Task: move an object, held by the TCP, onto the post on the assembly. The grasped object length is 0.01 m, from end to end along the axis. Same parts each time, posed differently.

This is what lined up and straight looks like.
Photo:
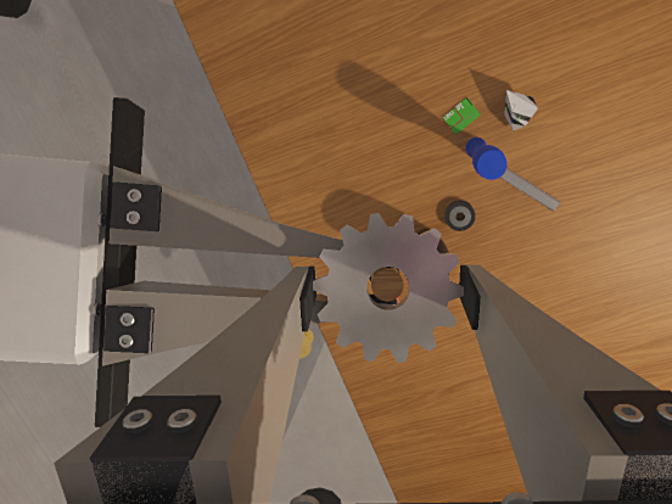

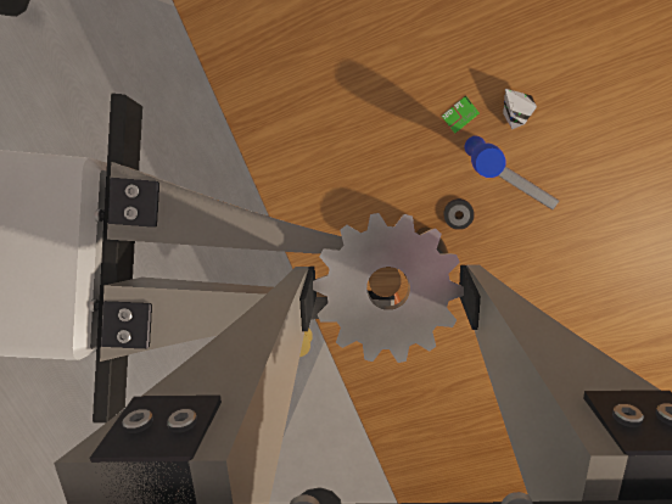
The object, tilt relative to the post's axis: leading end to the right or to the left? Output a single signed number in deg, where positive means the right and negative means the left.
0

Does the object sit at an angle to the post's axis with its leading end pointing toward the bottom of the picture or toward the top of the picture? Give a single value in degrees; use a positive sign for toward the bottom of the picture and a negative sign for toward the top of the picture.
0

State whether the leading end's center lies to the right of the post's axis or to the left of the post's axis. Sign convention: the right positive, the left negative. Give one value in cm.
0.09

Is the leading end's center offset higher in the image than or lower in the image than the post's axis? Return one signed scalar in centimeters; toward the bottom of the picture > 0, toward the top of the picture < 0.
0.16
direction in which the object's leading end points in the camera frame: [-0.01, -0.04, 1.00]

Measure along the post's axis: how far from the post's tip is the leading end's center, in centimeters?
Unclear from nearly end-on: about 0.00 to 1.40 cm. A look from the side would help.

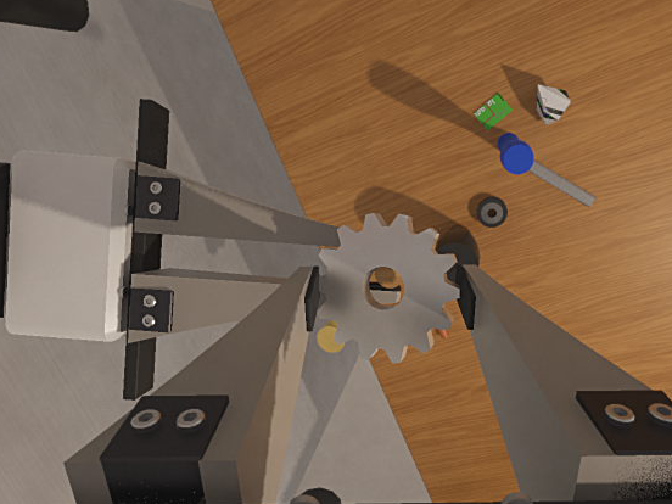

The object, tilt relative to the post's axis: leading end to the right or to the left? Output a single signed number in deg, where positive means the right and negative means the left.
9

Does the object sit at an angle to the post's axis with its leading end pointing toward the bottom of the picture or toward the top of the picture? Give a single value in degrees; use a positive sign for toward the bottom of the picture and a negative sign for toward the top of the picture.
0

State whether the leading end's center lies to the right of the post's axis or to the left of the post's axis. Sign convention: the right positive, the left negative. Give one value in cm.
0.02

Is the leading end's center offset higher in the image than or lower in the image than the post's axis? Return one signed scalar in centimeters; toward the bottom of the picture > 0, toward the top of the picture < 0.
0.44
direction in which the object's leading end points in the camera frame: [0.25, -0.04, 0.97]

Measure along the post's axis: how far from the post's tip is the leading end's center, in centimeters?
Unclear from nearly end-on: about 0.10 to 2.20 cm. A look from the side would help.

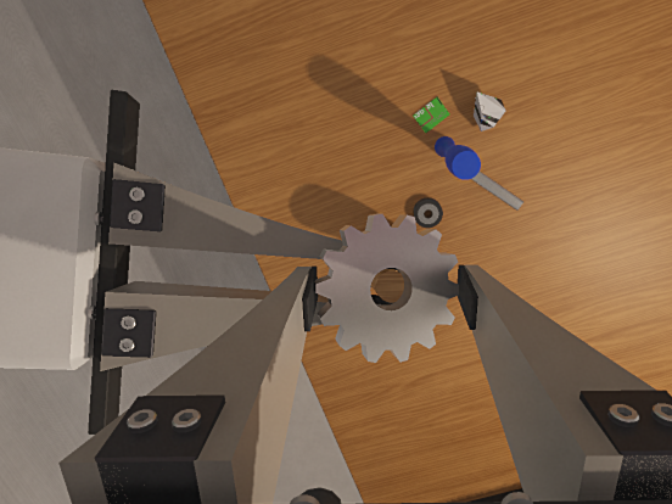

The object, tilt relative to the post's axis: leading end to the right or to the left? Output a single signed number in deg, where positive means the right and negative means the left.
-7

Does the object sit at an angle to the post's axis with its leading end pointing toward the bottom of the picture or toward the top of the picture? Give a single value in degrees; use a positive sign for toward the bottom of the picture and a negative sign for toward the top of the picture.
-1

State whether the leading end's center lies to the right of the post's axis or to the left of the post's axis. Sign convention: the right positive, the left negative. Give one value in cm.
-0.36

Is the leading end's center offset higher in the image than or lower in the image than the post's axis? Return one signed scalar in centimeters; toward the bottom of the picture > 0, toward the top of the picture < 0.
-0.10
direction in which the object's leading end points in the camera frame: [-0.24, -0.08, 0.97]

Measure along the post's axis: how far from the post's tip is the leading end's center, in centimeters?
Unclear from nearly end-on: about 0.00 to 1.70 cm. A look from the side would help.

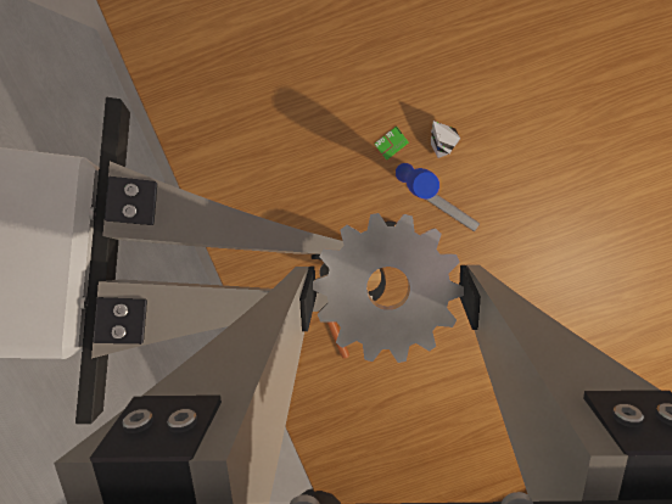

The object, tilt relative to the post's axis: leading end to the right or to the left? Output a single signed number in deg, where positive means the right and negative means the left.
11

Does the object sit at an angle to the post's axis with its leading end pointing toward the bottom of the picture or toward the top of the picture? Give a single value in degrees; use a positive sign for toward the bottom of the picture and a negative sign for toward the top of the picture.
-4

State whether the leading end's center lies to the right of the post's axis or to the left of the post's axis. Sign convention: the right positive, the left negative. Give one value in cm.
0.38

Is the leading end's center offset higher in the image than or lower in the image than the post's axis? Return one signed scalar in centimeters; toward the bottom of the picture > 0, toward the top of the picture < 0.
0.29
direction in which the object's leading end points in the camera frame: [-0.01, -0.04, 1.00]

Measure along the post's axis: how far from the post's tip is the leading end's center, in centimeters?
Unclear from nearly end-on: about 1.60 to 3.80 cm. A look from the side would help.

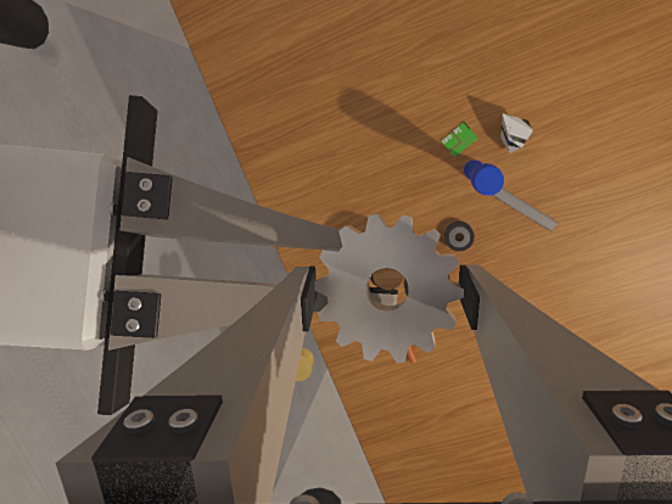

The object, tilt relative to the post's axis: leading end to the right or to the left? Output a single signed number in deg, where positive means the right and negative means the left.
8

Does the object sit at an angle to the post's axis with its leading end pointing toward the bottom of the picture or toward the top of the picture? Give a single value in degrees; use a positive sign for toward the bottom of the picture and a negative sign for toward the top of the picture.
-7

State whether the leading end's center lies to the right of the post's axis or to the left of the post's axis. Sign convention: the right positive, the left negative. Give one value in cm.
0.03

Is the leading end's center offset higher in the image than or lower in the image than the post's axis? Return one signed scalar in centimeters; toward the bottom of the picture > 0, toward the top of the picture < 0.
0.45
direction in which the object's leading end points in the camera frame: [0.12, -0.09, 0.99]

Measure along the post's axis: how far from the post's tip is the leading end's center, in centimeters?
Unclear from nearly end-on: about 0.00 to 1.90 cm. A look from the side would help.

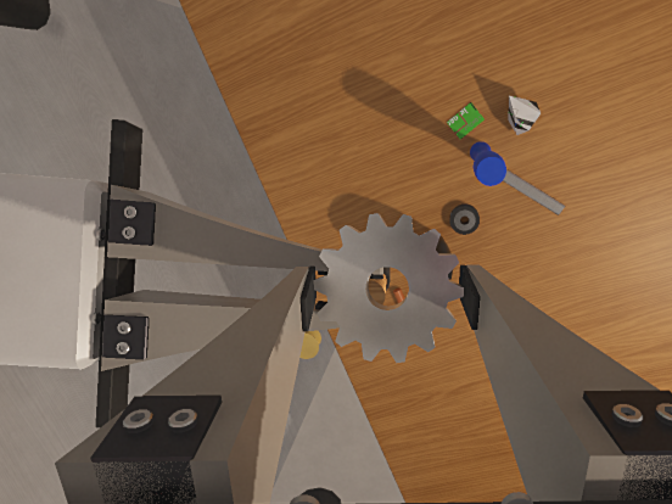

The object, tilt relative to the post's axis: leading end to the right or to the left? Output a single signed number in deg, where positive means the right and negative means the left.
3

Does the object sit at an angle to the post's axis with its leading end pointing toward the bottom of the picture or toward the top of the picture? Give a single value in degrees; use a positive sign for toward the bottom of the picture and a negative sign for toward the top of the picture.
0

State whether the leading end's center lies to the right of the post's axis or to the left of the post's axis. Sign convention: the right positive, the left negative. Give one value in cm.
0.79

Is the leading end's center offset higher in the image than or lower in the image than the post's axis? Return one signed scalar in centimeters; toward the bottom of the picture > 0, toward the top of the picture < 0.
-0.55
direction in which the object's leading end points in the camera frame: [0.08, -0.05, 1.00]

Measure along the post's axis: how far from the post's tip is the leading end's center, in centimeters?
Unclear from nearly end-on: about 0.20 to 2.20 cm. A look from the side would help.

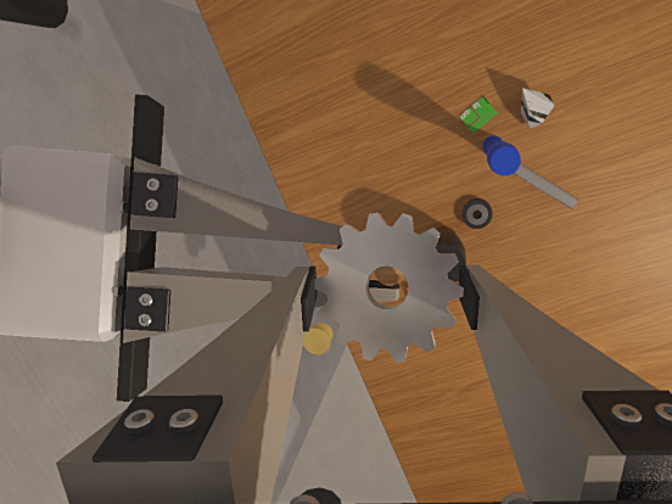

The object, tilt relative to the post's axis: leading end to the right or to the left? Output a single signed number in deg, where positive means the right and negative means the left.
5

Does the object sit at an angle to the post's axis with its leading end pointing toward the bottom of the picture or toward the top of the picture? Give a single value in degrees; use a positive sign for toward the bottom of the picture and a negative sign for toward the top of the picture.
1

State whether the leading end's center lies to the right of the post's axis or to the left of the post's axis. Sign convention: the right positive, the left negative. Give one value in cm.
0.01

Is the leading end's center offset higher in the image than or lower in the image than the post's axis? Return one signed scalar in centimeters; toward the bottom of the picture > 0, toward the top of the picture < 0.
0.54
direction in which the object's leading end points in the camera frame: [0.13, -0.02, 0.99]

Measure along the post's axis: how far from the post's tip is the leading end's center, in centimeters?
Unclear from nearly end-on: about 0.20 to 2.30 cm. A look from the side would help.
